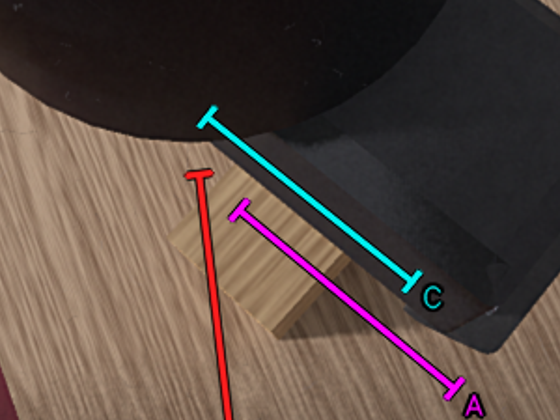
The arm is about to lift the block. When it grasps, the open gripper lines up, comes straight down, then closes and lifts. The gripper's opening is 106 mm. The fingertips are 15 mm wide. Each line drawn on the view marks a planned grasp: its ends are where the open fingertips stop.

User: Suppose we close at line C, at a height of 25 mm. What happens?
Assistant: It's held firmly, and lifts cleanly.
